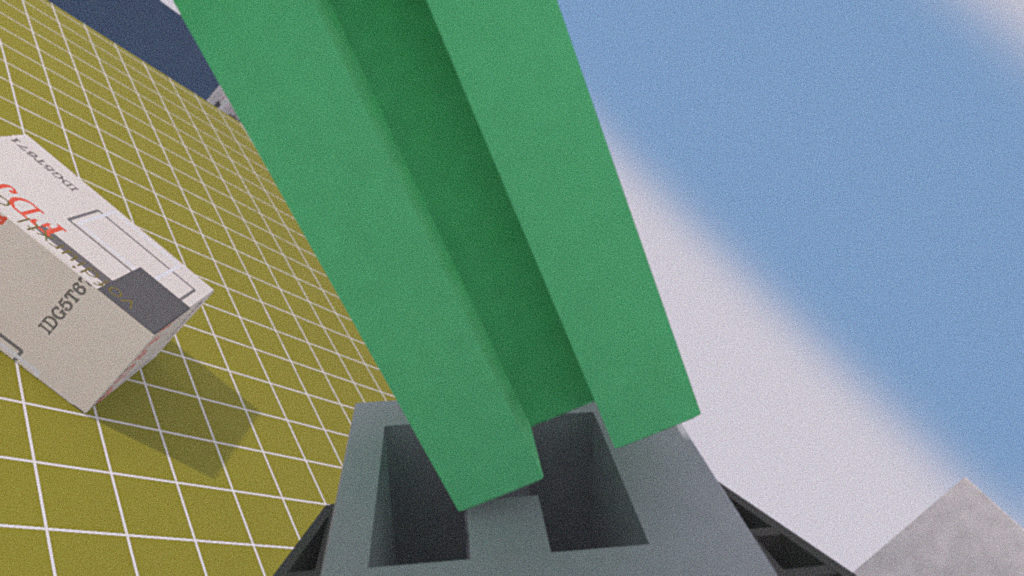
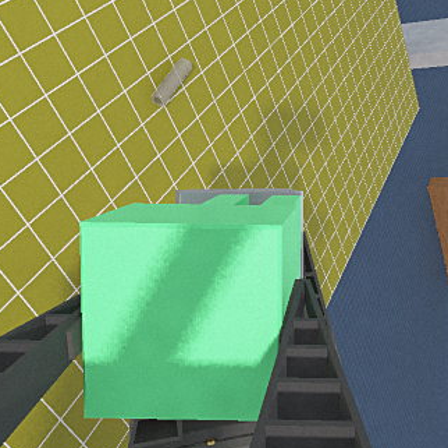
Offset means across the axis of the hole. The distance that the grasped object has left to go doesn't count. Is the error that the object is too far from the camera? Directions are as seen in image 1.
Yes
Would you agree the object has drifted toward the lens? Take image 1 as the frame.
No
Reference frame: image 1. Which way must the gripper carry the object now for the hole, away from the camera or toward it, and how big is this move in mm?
Toward the camera, 11 mm.
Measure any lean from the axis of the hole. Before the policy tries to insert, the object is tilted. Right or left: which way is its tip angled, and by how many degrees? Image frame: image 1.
Right, 20 degrees
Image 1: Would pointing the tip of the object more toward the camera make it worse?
No
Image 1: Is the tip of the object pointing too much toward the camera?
No
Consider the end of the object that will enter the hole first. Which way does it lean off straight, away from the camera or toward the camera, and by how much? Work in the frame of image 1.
Away from the camera, 8°
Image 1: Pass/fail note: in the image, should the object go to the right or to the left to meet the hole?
To the left
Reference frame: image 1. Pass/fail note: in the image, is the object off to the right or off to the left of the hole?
Off to the right
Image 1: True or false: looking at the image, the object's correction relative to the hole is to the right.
False
